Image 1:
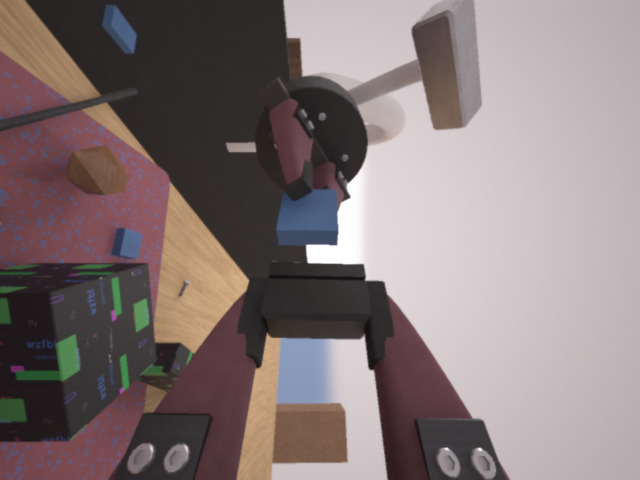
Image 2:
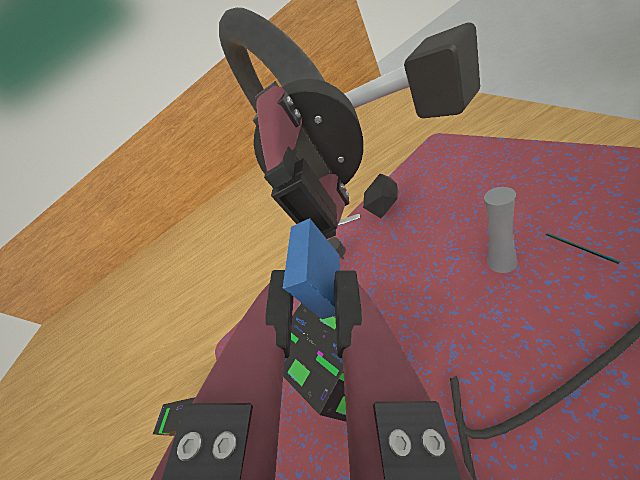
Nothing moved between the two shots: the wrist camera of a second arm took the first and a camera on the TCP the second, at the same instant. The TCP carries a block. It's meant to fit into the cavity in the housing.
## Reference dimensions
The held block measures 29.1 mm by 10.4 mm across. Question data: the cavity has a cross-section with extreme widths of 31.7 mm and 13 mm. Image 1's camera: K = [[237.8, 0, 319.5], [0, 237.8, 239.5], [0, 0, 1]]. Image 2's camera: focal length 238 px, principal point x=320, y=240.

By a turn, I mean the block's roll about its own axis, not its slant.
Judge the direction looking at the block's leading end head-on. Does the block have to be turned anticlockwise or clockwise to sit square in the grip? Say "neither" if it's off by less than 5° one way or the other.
anticlockwise

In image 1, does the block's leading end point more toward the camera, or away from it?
toward

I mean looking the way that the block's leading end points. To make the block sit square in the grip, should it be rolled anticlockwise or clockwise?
clockwise

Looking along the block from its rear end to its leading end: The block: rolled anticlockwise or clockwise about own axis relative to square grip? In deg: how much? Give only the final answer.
31.5° anticlockwise
